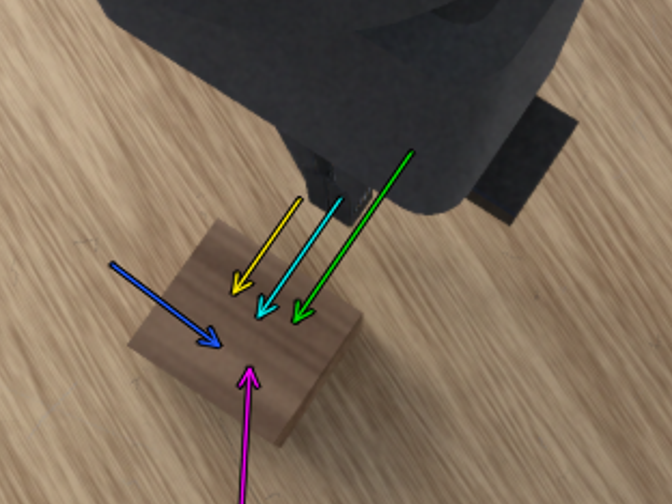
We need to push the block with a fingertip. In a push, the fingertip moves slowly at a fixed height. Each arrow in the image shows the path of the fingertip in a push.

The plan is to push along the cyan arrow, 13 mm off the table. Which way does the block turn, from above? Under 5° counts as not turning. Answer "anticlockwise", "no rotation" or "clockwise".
no rotation

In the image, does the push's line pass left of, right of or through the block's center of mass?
Through it

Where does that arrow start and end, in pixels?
From (340, 198) to (258, 316)
